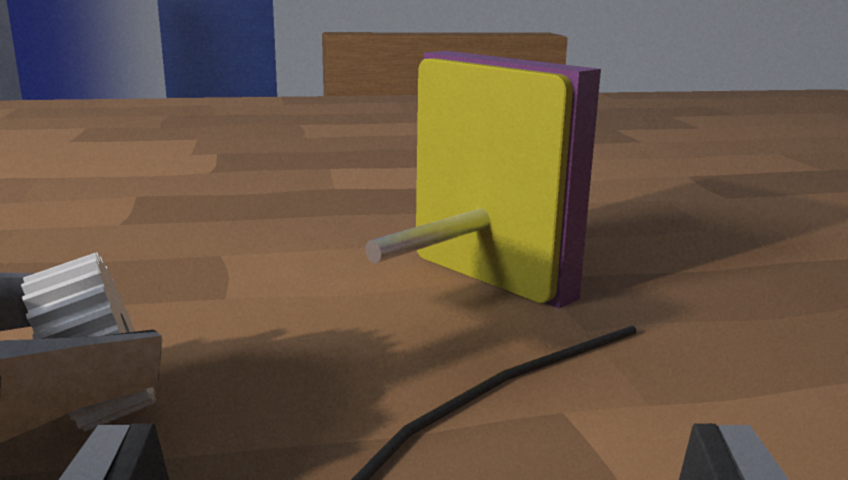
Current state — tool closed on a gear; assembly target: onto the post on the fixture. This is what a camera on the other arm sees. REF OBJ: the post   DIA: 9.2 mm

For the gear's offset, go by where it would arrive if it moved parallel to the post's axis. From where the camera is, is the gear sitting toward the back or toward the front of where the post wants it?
front

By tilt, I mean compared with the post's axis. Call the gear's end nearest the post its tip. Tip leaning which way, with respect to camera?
Toward the camera.

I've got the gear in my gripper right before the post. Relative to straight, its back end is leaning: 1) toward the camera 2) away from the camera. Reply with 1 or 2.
2

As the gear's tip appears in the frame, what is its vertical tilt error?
Tip tilted up
